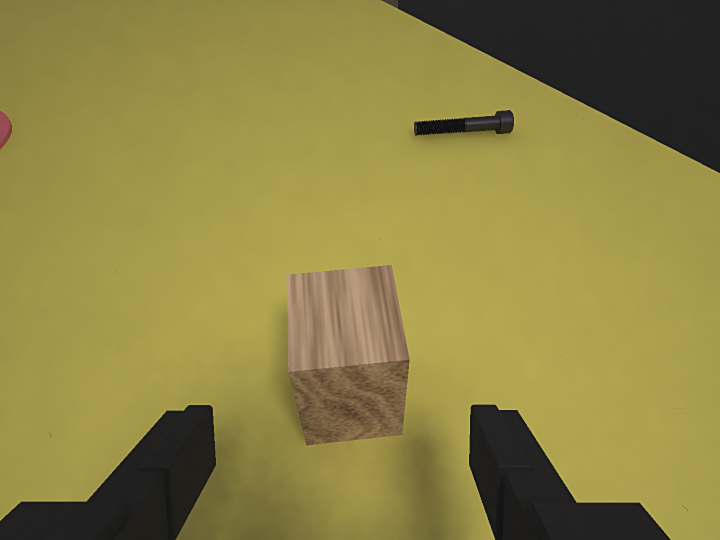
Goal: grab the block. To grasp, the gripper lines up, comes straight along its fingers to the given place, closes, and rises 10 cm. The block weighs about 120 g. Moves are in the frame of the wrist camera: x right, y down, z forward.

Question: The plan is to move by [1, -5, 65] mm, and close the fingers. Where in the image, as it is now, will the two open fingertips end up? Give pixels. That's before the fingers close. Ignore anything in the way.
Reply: [256, 379] and [442, 378]

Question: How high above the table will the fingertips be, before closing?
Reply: 51 mm

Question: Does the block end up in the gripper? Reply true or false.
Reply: true

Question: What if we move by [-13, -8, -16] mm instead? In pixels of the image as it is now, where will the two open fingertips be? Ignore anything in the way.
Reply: [156, 425] and [435, 425]

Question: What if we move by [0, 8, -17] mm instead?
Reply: [198, 481] and [481, 481]

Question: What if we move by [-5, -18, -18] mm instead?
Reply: [182, 394] and [466, 393]

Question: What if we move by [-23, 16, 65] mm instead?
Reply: [202, 426] and [388, 426]

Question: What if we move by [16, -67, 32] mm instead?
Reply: [276, 240] and [492, 238]

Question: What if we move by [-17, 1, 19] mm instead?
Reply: [182, 423] and [411, 422]

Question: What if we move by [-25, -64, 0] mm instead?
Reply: [140, 243] and [393, 240]

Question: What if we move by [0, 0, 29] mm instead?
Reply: [235, 412] and [453, 411]
